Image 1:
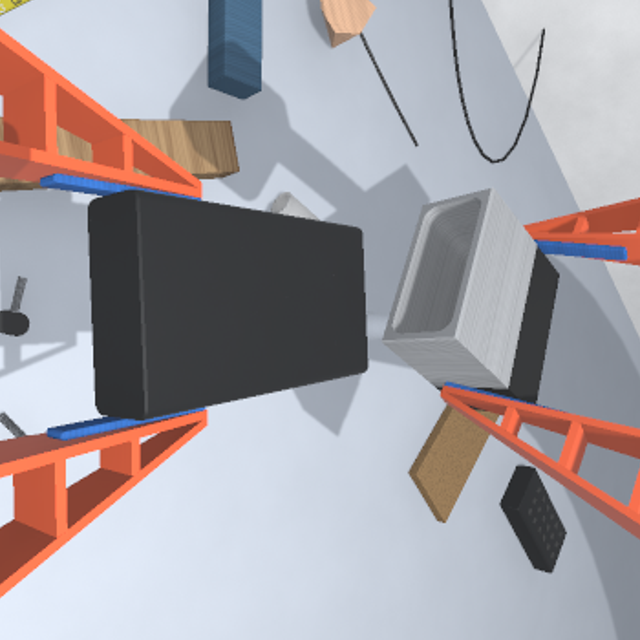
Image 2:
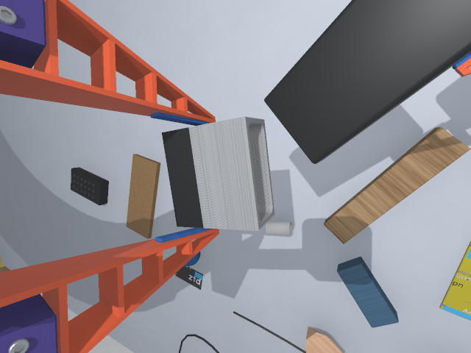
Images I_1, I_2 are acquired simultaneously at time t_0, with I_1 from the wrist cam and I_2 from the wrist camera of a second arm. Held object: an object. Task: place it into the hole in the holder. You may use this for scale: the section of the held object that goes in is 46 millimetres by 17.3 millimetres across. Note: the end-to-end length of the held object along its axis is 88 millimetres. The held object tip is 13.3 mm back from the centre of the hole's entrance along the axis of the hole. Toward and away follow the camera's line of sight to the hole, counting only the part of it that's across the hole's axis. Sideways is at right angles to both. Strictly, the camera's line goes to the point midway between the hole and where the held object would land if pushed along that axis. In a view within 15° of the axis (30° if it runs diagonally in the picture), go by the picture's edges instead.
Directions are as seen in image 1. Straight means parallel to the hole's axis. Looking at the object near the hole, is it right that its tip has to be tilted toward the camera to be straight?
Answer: Yes
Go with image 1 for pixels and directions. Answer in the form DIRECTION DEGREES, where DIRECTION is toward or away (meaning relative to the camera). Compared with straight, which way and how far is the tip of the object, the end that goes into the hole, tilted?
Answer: away 29.7
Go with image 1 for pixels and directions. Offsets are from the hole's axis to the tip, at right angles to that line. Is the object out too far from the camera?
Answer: Yes
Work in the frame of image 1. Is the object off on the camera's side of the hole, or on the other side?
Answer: the other side
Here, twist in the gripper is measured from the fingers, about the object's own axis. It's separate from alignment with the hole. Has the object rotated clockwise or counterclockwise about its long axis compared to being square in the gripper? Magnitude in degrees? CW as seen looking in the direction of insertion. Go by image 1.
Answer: 1.4 degrees counterclockwise
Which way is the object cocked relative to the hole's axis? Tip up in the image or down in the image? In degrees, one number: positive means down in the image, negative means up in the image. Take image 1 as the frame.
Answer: -17.6
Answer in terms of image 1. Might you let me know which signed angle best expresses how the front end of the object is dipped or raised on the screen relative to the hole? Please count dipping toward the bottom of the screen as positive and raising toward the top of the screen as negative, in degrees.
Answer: -17.6°
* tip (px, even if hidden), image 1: (342, 301)
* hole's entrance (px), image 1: (437, 263)
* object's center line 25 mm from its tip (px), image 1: (296, 302)
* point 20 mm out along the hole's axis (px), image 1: (402, 227)
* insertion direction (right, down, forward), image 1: [0.68, 0.51, 0.53]
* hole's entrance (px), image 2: (261, 171)
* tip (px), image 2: (293, 130)
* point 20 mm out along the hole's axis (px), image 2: (300, 168)
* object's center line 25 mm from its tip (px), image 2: (330, 96)
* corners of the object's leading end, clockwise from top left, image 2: (263, 99), (276, 100), (322, 159), (313, 164)
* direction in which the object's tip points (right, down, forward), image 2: [-0.58, 0.54, 0.60]
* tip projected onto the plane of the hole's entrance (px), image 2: (270, 133)
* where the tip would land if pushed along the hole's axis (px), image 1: (366, 321)
